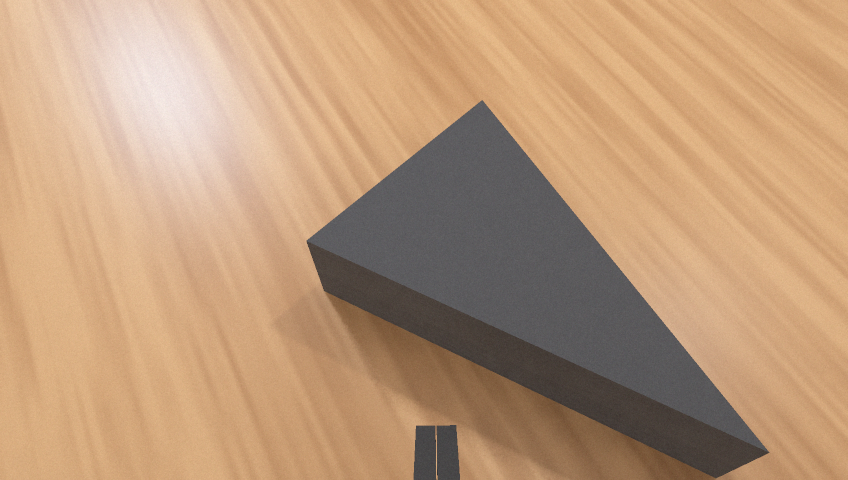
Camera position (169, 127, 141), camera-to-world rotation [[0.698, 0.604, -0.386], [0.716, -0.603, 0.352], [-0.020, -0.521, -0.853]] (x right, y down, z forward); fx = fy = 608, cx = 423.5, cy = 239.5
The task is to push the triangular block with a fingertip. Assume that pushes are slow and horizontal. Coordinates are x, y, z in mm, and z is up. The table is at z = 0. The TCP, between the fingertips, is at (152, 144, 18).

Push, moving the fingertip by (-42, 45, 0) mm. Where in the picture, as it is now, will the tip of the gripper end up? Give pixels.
(446, 207)

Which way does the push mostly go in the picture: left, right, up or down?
up

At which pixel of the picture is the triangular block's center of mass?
(496, 270)

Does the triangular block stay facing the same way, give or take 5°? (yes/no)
no
